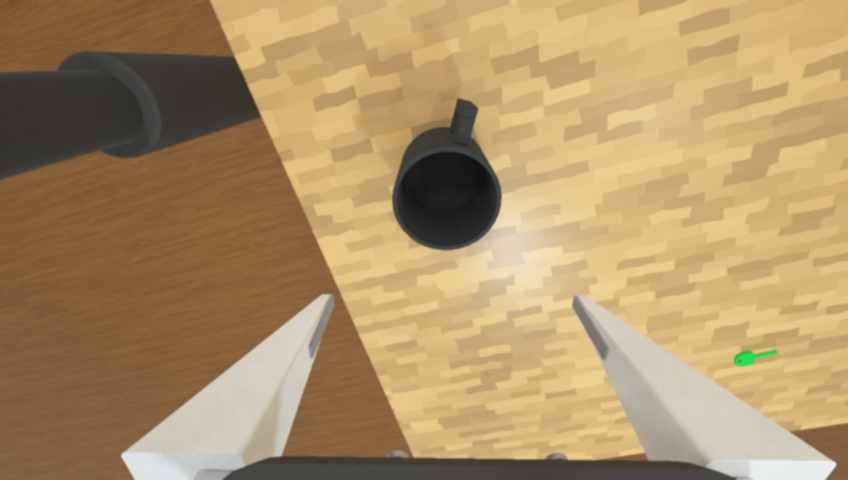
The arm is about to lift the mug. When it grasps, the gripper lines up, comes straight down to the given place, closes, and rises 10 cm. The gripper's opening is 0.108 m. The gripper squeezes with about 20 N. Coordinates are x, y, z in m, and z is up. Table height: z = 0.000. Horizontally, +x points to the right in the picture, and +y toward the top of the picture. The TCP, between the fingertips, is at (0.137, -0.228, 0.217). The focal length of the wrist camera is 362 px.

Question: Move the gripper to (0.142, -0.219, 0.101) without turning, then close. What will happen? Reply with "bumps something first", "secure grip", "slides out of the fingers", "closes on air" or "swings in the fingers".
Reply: closes on air
